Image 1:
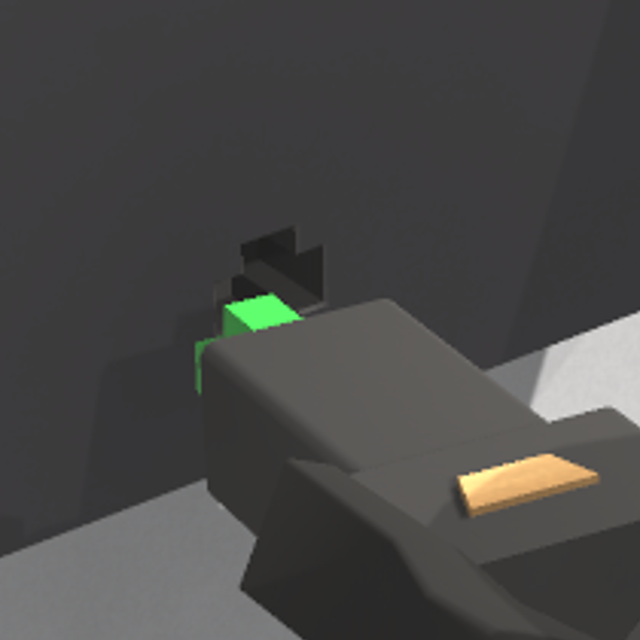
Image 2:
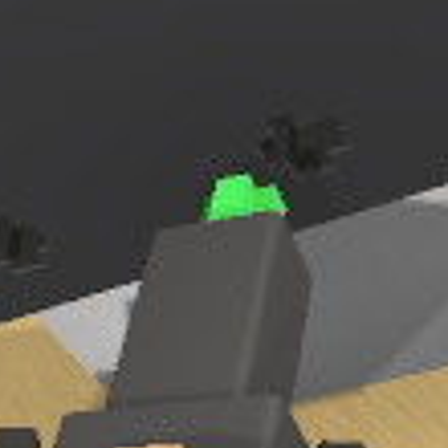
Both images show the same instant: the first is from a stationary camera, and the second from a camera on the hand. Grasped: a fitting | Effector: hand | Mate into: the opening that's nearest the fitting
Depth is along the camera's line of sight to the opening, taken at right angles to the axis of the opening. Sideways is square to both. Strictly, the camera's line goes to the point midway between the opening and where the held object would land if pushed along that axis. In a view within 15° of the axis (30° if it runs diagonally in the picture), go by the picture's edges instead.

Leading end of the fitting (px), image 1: [248, 352]
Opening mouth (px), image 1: [271, 294]
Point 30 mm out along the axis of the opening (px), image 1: [457, 418]
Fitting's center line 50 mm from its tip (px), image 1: [498, 562]
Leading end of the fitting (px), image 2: [246, 202]
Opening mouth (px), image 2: [302, 145]
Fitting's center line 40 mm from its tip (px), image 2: [197, 415]
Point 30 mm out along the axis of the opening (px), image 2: [311, 294]
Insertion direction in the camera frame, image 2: [0.03, -0.86, 0.52]
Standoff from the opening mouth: 9.3 mm
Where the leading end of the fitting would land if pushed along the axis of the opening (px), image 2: [245, 160]
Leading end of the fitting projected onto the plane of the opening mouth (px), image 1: [193, 314]

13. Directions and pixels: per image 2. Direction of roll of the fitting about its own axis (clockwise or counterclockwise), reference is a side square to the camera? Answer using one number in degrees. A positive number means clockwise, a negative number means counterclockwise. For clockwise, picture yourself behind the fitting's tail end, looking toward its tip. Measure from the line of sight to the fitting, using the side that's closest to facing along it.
-30.6

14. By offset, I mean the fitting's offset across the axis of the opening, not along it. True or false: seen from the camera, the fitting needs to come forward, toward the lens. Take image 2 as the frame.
True

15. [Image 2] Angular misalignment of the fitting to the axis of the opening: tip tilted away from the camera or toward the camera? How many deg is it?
Away, 1.6°

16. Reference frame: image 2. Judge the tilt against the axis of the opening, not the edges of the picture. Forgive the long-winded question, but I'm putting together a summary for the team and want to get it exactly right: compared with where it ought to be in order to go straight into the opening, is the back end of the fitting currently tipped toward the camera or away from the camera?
Toward

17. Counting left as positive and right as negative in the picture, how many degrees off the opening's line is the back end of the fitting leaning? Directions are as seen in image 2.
10.1°

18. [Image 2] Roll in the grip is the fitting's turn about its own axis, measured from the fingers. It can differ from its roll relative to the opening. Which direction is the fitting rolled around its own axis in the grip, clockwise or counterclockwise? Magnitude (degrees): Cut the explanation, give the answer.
Counterclockwise, 25.7°

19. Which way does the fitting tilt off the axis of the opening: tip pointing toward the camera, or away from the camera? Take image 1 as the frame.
Away

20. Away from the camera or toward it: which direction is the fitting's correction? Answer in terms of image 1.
Away from the camera.

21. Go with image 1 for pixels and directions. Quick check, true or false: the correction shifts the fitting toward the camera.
False
